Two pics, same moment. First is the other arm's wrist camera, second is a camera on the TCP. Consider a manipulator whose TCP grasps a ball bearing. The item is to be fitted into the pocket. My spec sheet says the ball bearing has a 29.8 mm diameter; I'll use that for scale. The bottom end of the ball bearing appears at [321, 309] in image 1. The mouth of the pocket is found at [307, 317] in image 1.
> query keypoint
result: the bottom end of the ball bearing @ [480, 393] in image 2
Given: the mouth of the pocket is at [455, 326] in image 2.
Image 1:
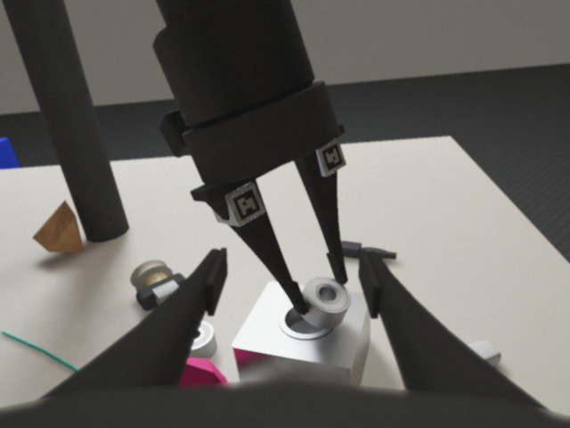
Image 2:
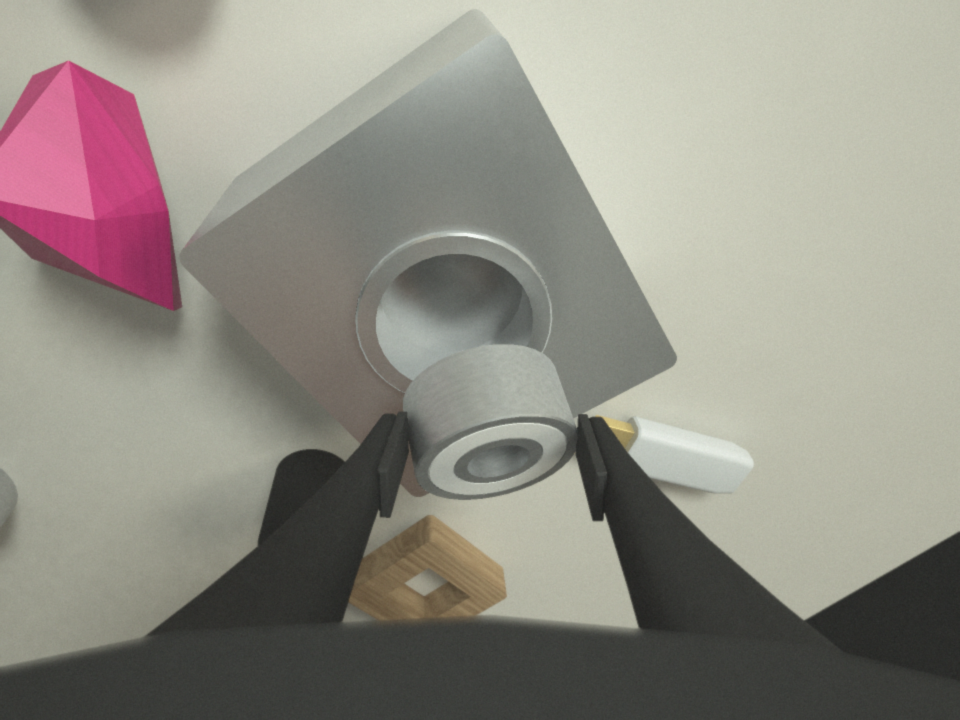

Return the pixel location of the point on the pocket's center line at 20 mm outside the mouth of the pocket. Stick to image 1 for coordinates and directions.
[305, 292]
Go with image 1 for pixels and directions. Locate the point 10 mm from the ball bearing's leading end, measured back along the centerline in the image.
[325, 298]
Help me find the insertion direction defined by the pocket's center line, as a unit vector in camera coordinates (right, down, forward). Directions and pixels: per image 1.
[0.10, 0.89, 0.45]
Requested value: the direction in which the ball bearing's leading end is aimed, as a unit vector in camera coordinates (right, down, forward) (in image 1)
[-0.23, 0.77, 0.59]
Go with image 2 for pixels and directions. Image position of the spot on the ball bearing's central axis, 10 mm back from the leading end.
[492, 439]
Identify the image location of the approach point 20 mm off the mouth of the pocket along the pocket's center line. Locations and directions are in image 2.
[461, 386]
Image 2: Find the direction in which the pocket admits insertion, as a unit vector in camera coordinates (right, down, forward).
[-0.08, -0.55, 0.83]
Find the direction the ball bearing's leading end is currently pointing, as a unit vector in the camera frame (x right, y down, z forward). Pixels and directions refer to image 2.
[-0.22, -0.79, 0.58]
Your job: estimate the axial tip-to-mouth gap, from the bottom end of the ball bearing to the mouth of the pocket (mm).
9.9 mm
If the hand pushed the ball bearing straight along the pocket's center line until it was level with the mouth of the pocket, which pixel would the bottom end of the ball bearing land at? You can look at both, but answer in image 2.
[476, 364]
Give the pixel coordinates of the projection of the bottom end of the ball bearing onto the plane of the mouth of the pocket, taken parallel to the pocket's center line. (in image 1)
[322, 321]
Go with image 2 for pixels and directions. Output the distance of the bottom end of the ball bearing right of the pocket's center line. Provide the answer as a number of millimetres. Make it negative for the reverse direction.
3.3
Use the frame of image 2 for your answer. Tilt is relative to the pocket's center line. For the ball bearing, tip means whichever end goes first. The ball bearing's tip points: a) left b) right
a
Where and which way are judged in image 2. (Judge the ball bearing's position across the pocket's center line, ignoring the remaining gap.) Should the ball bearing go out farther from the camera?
No
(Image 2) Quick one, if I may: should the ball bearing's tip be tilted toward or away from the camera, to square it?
Away
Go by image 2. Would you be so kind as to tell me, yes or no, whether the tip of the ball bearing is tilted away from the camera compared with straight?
No
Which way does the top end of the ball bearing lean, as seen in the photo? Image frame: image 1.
Right
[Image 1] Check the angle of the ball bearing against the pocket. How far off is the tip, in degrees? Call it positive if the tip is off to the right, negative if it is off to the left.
-19°
